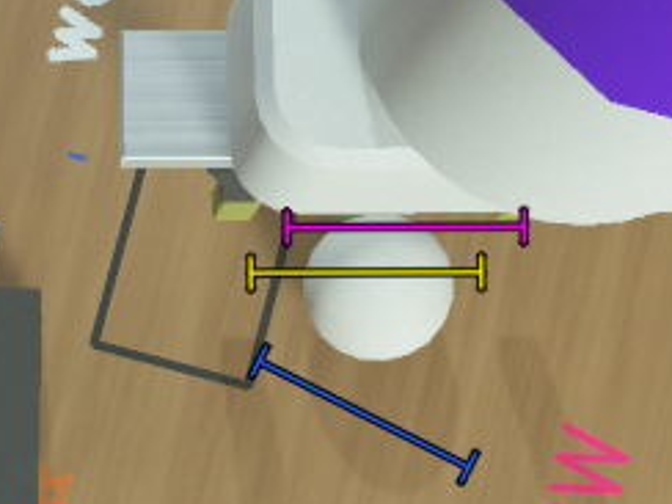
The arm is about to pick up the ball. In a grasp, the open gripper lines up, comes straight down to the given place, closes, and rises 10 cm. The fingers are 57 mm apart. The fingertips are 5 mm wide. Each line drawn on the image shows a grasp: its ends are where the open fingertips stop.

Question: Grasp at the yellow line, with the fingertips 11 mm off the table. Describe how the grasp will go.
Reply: It's held firmly, and lifts cleanly.
